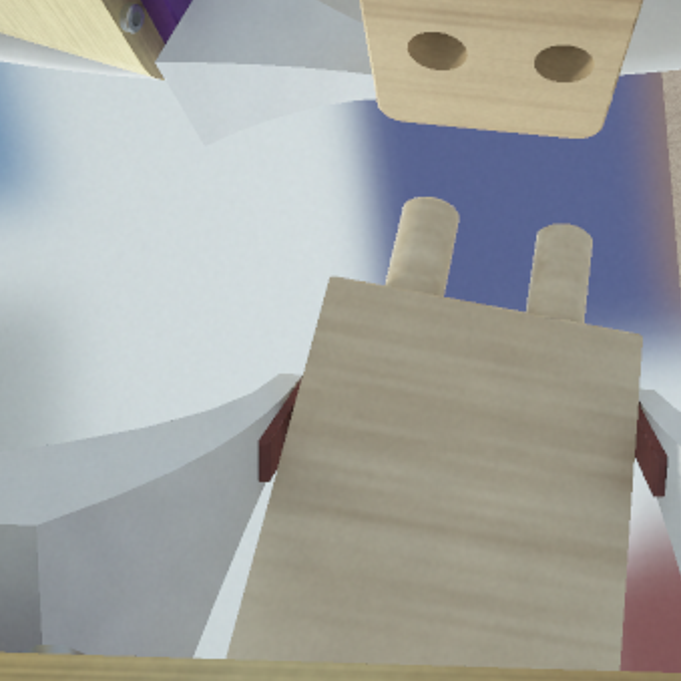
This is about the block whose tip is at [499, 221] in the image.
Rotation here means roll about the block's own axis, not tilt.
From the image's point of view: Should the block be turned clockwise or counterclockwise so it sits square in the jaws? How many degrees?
Counterclockwise, 5°
